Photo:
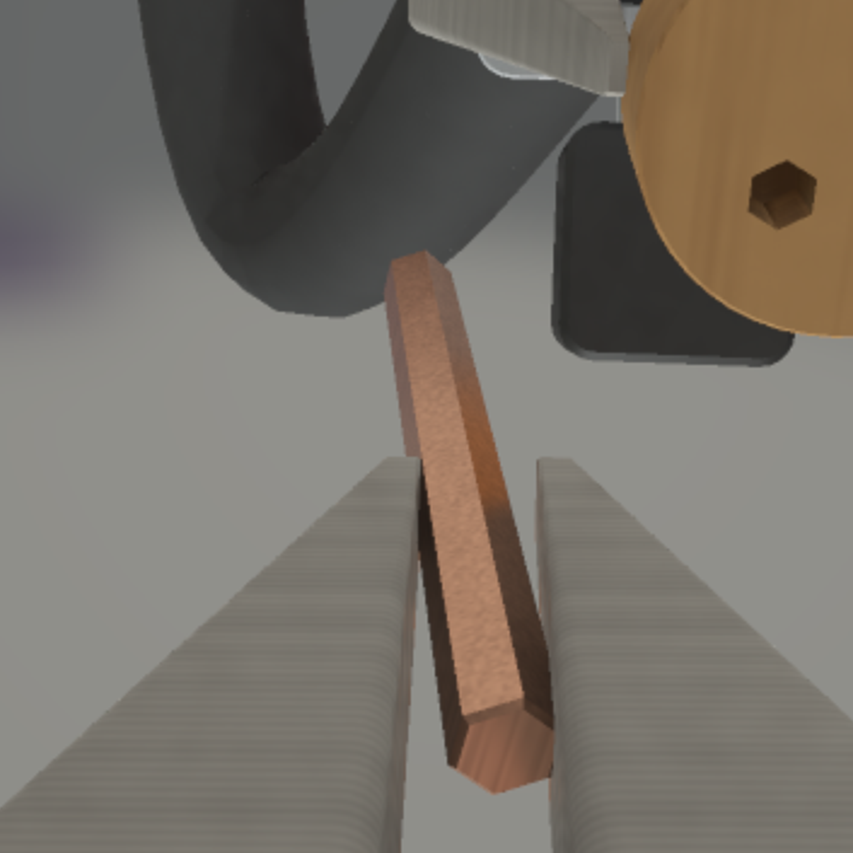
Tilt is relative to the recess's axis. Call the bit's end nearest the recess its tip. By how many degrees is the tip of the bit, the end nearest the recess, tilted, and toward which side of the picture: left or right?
7° to the left

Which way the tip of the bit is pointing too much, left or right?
It points too much to the left.

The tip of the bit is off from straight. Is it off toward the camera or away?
toward

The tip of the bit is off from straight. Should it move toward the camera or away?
away

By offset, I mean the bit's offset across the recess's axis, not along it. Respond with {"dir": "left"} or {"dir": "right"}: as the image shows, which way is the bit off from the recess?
{"dir": "left"}

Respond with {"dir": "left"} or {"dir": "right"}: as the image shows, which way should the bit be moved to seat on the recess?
{"dir": "right"}

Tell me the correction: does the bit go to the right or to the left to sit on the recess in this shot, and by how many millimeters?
To the right, 34.0 millimeters

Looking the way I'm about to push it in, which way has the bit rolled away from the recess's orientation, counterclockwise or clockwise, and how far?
Clockwise, 12°.
